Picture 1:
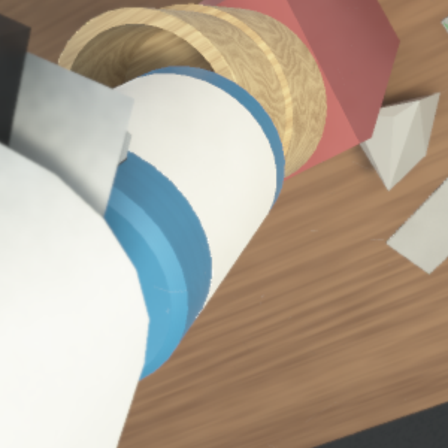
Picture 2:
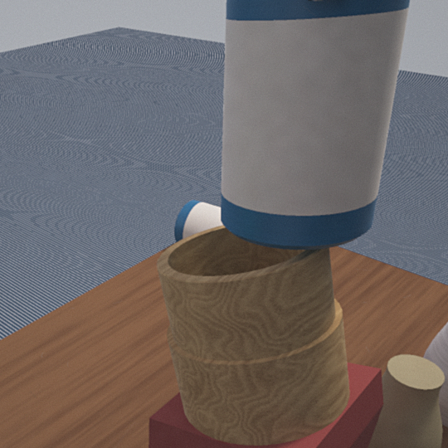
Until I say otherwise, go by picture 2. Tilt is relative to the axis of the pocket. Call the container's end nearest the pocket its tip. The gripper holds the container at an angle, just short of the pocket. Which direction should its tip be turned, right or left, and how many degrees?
Right, 11.0 degrees

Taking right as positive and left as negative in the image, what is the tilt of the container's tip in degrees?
-11.0°

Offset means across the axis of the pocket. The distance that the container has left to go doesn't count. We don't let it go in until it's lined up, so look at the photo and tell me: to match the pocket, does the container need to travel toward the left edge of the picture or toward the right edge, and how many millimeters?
Toward the left edge, 17.4 mm

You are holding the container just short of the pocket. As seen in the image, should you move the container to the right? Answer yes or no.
No

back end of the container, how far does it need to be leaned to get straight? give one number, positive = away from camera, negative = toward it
+4.0°

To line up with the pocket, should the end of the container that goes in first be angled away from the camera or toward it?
toward

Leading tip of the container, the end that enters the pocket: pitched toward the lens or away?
Away
